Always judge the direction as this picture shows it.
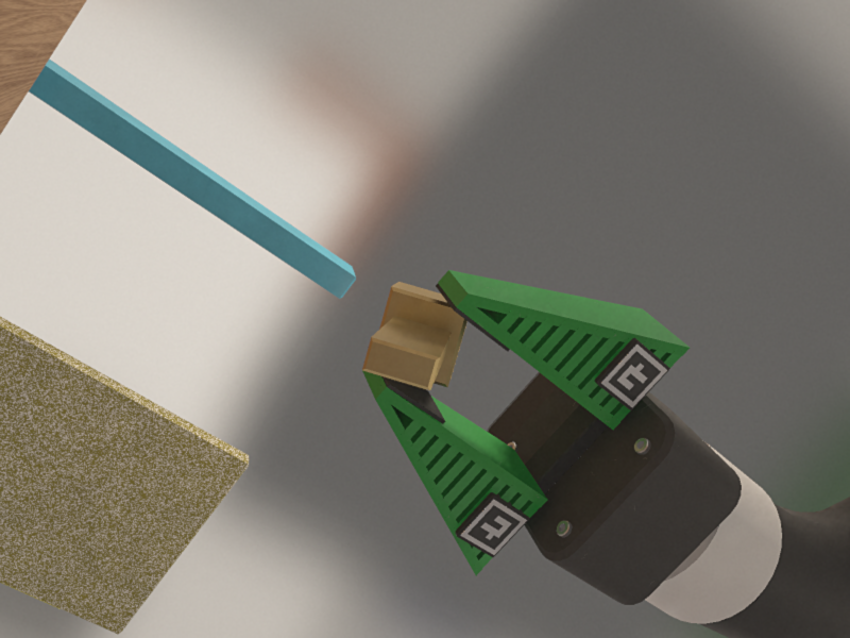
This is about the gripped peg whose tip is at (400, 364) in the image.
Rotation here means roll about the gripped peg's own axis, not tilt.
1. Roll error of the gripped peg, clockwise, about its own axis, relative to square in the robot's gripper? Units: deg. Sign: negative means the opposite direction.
-25
